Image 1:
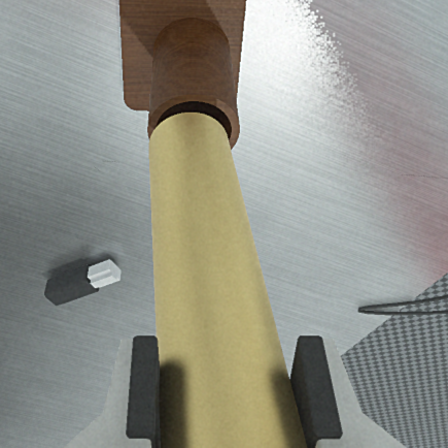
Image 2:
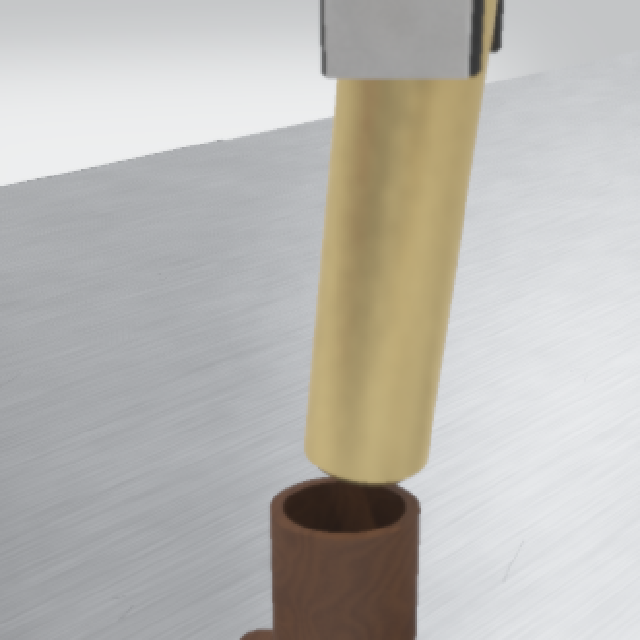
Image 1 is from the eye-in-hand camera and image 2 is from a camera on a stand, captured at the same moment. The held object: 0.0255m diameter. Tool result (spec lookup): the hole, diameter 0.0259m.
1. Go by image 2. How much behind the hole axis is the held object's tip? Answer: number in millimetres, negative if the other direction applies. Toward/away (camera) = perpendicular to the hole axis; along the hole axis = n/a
1.1
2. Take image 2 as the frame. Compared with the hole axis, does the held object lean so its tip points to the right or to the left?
left
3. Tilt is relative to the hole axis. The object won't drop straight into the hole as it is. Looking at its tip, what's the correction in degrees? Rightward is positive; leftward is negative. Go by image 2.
+5°
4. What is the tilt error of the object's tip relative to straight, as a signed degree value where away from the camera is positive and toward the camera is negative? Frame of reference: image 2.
+6°
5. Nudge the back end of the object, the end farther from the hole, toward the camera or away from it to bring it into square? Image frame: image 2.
Away from it
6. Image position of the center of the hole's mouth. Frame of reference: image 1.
[193, 131]
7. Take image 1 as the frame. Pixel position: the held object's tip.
[188, 142]
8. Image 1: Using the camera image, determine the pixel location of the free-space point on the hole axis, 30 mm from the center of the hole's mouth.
[195, 198]
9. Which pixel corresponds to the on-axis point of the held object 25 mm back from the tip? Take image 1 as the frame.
[195, 194]
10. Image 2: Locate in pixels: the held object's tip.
[364, 459]
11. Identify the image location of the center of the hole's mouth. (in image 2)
[344, 506]
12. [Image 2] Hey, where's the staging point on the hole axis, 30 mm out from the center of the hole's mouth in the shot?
[344, 368]
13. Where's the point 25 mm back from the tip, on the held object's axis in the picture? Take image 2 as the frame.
[378, 347]
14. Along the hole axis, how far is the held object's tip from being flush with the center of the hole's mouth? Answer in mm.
10.0 mm
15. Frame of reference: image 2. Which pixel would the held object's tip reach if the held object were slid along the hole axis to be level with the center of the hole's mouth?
[364, 504]
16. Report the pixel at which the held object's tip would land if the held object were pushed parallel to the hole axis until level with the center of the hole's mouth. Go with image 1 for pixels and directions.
[187, 122]
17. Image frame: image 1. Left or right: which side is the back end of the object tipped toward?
Right
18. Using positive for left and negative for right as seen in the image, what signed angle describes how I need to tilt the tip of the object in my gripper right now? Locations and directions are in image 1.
-5°
